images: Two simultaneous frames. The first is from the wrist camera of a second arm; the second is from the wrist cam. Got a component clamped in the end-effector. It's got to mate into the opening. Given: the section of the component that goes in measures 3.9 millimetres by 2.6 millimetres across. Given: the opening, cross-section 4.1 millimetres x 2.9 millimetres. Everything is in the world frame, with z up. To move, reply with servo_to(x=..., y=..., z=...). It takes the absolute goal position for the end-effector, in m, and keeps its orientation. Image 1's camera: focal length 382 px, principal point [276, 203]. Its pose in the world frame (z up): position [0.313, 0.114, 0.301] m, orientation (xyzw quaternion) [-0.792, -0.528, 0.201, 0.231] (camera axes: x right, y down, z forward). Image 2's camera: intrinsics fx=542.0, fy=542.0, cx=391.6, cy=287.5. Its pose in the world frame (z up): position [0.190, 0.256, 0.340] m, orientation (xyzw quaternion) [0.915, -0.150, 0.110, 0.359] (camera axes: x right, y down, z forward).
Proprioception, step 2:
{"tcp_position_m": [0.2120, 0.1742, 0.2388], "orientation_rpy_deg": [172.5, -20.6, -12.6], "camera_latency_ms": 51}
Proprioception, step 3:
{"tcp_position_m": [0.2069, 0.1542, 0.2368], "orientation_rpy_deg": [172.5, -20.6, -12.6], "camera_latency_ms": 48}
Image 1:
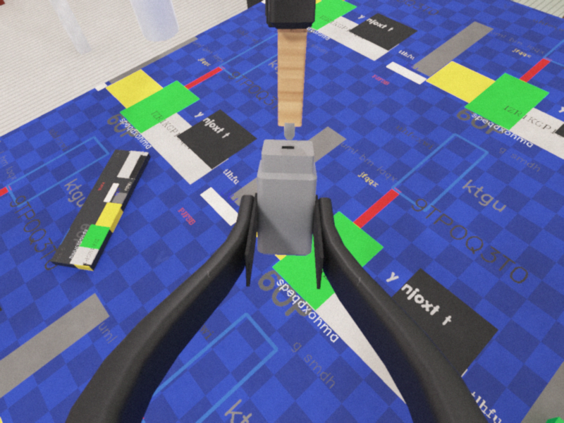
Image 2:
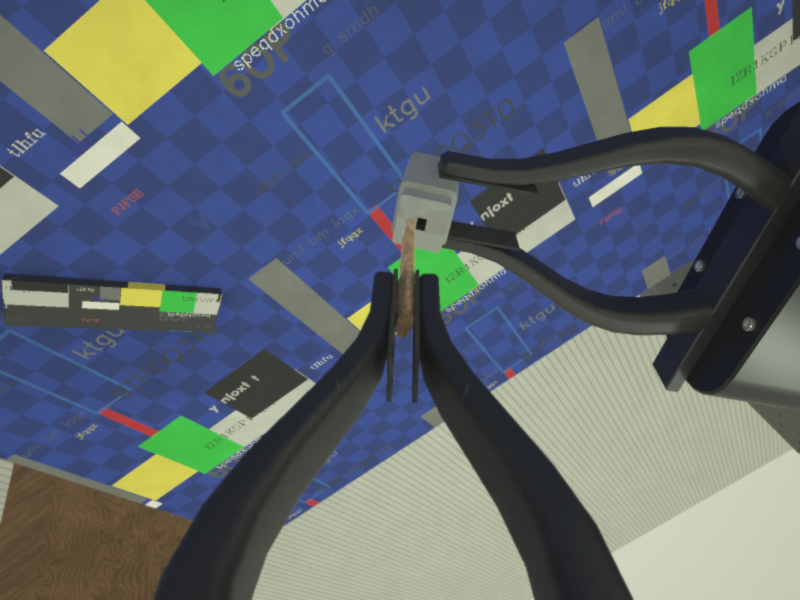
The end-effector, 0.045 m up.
servo_to(x=0.2069, y=0.1542, z=0.2818)
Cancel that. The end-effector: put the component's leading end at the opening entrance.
servo_to(x=0.2108, y=0.1521, z=0.2372)
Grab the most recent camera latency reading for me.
48 ms
